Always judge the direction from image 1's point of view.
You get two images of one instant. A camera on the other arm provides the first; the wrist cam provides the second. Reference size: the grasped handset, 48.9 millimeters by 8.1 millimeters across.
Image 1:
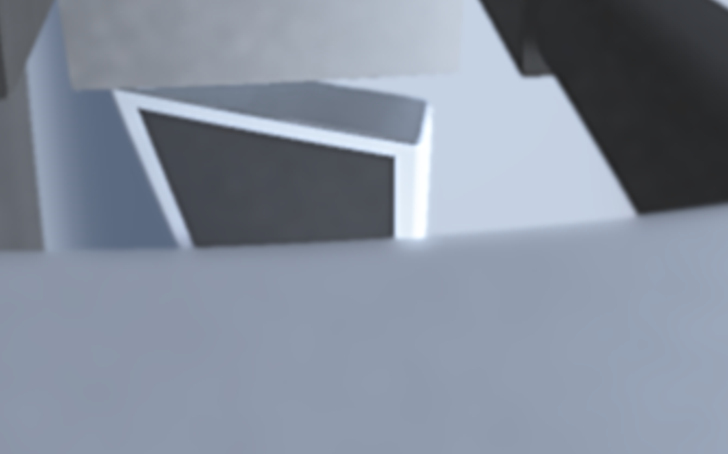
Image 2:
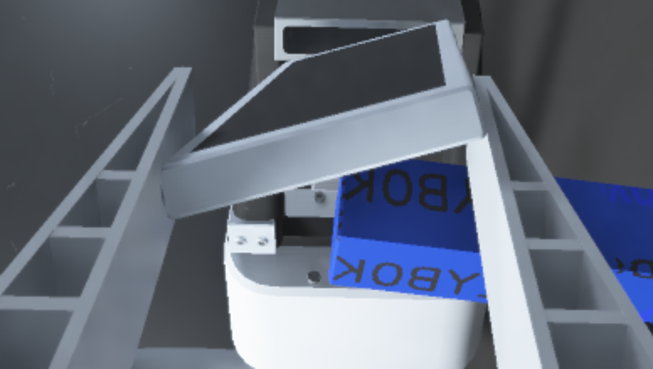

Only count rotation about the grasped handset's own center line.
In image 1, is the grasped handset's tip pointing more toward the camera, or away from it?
toward
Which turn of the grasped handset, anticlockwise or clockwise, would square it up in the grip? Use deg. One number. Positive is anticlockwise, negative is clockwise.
17
